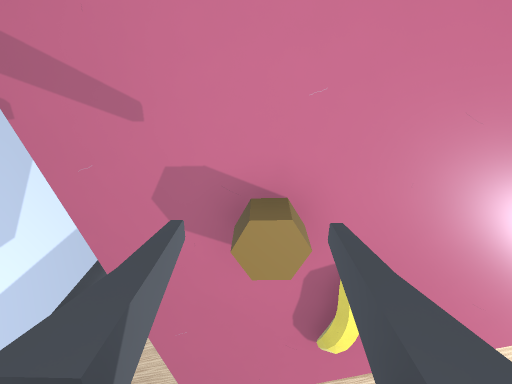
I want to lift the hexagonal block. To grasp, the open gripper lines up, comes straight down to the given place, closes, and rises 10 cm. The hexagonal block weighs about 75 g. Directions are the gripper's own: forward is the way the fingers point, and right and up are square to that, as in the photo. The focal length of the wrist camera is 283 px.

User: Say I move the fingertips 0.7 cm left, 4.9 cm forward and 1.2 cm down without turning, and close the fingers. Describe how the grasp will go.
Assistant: It slips out as the fingers close.
